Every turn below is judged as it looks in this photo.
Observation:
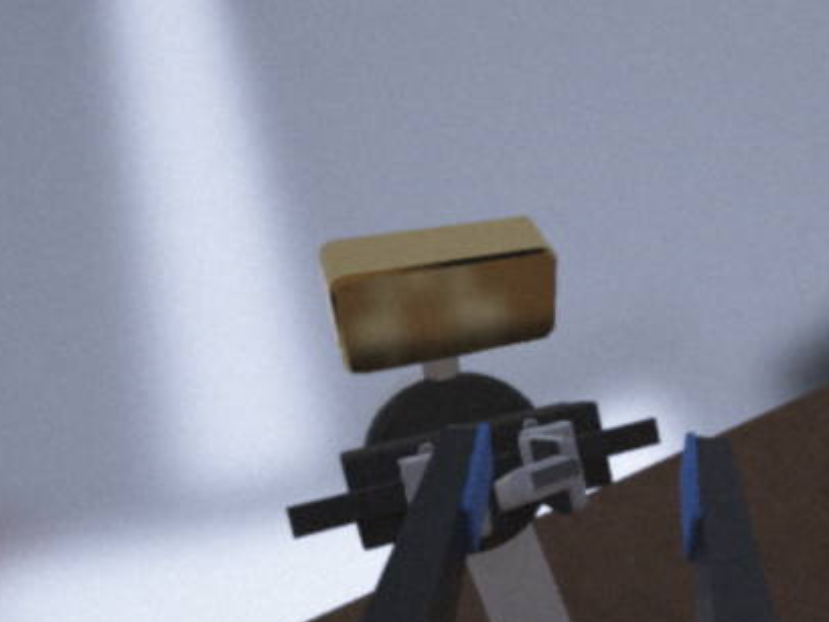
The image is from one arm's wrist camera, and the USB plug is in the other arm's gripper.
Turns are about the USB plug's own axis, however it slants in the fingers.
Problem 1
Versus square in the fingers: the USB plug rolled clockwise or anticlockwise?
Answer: anticlockwise
